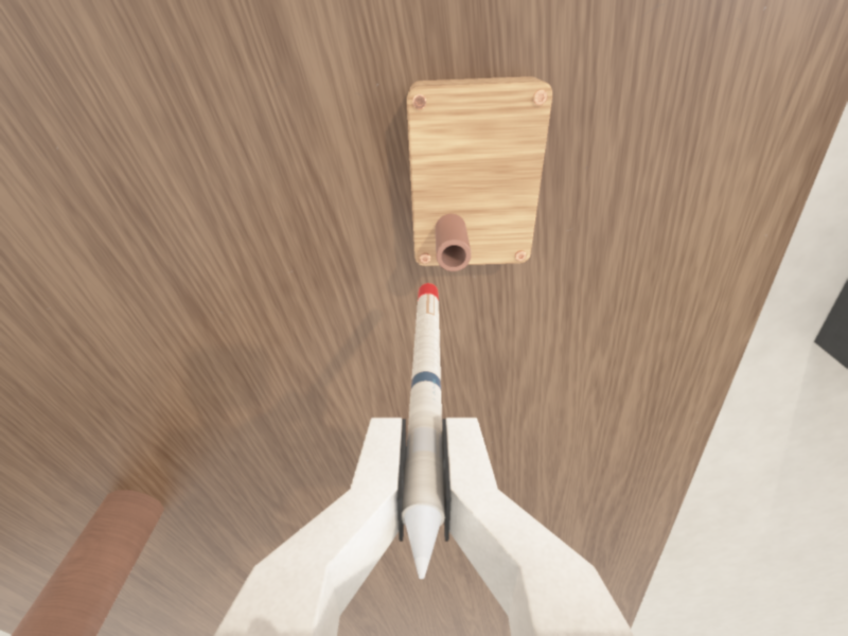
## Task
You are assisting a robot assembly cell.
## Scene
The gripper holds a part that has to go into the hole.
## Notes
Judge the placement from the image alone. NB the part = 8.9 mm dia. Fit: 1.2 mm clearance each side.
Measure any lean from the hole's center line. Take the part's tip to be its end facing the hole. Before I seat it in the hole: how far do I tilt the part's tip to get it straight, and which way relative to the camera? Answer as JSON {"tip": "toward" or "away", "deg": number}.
{"tip": "toward", "deg": 8}
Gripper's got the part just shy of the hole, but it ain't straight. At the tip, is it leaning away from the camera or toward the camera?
Away
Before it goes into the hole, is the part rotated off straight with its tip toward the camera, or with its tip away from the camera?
It's rotated with its tip away from the camera.
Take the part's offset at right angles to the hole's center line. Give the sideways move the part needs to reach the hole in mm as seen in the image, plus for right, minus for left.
+12.4 mm
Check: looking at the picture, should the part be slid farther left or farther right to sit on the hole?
Farther right
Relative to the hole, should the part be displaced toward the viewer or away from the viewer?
Toward the viewer
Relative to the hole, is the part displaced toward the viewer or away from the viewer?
Away from the viewer
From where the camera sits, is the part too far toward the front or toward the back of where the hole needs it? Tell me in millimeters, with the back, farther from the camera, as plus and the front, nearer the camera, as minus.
+13.1 mm
